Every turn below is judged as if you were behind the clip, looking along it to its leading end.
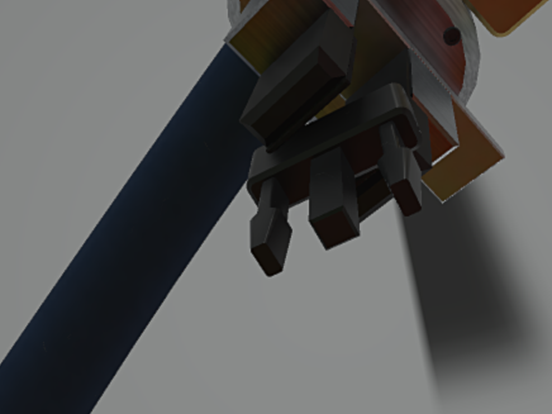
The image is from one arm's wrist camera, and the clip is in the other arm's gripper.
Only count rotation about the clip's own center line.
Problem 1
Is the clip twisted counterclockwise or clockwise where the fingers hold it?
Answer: Counterclockwise
